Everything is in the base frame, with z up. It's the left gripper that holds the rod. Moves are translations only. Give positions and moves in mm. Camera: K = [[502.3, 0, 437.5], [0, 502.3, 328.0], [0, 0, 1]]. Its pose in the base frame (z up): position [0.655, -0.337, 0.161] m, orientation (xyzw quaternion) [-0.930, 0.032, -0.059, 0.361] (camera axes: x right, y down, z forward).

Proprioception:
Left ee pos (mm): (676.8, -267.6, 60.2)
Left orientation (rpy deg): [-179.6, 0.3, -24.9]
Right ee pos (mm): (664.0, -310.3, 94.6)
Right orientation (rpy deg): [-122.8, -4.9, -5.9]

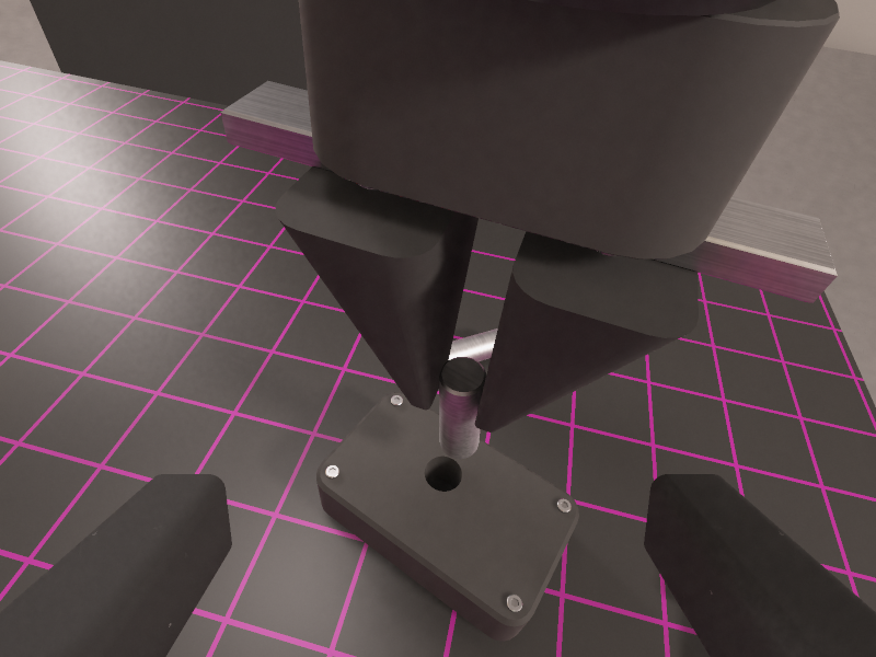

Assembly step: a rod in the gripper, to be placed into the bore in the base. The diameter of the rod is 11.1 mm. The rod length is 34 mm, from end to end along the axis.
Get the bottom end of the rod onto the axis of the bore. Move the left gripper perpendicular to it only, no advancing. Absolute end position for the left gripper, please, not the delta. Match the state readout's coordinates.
(673.7, -268.7, 60.2)
